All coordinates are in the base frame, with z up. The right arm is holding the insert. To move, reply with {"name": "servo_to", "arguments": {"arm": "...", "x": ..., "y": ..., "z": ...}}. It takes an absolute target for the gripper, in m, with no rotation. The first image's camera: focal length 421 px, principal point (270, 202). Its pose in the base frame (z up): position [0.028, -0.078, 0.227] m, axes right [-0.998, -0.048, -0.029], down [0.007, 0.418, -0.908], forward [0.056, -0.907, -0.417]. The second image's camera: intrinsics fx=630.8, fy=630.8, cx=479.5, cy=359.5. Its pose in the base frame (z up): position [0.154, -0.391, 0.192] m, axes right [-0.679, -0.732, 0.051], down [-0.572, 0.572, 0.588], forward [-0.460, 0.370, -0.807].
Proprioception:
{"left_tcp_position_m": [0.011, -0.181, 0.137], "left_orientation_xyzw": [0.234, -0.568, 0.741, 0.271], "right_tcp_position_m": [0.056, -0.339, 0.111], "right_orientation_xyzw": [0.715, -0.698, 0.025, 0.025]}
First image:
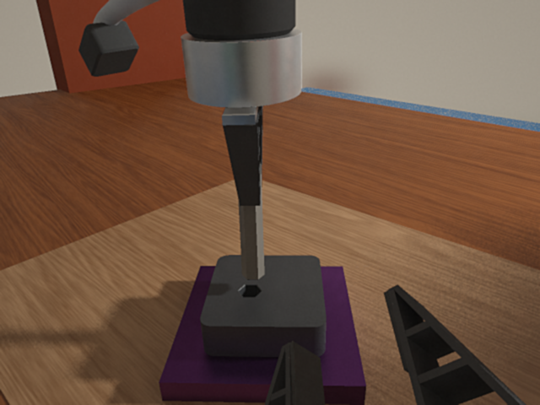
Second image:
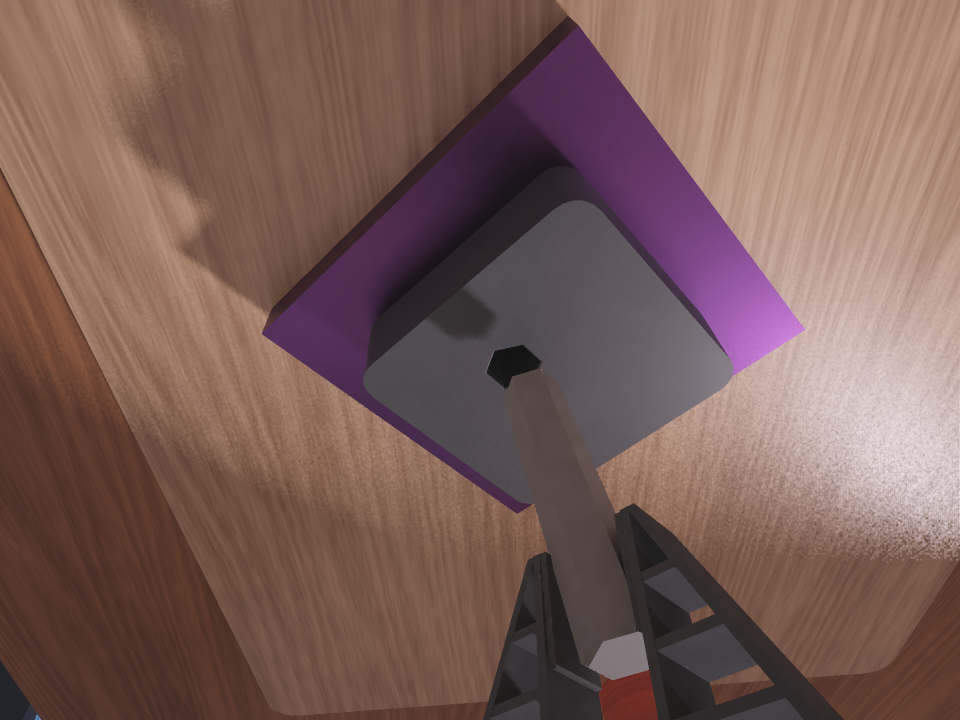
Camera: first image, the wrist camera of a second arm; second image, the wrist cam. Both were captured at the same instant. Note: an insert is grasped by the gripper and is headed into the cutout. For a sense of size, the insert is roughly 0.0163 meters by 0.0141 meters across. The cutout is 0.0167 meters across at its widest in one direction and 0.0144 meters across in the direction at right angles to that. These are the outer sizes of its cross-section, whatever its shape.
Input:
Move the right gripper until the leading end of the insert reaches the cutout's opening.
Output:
{"name": "servo_to", "arguments": {"arm": "right", "x": 0.059, "y": -0.336, "z": 0.100}}
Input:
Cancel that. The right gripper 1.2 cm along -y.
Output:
{"name": "servo_to", "arguments": {"arm": "right", "x": 0.056, "y": -0.351, "z": 0.111}}
